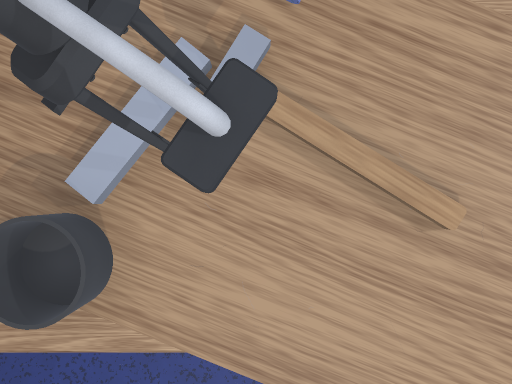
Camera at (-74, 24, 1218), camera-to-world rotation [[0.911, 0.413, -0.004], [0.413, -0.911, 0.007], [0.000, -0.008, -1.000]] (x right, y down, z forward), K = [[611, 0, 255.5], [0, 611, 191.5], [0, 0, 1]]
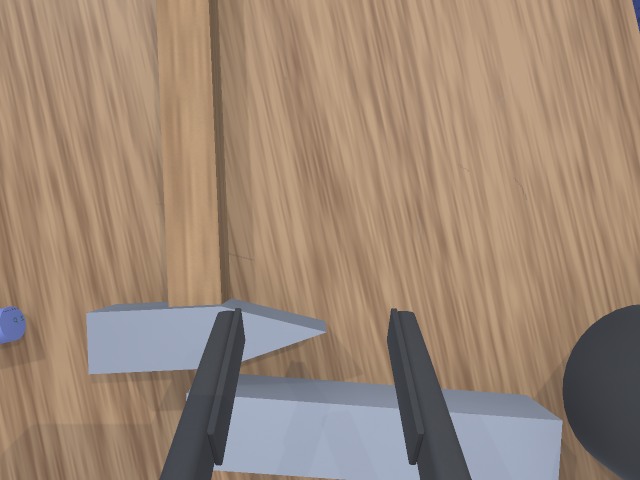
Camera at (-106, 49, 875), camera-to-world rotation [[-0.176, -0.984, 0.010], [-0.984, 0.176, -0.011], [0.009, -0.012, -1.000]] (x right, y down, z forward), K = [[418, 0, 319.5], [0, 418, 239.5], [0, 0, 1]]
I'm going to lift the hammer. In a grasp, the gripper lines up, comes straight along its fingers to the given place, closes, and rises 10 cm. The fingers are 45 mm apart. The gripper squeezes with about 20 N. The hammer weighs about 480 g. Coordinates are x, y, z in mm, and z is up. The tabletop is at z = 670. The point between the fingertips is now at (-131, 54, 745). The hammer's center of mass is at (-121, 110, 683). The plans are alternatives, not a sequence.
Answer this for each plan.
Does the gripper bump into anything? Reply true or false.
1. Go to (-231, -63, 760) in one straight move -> true
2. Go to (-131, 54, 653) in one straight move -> true
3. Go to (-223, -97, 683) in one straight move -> true
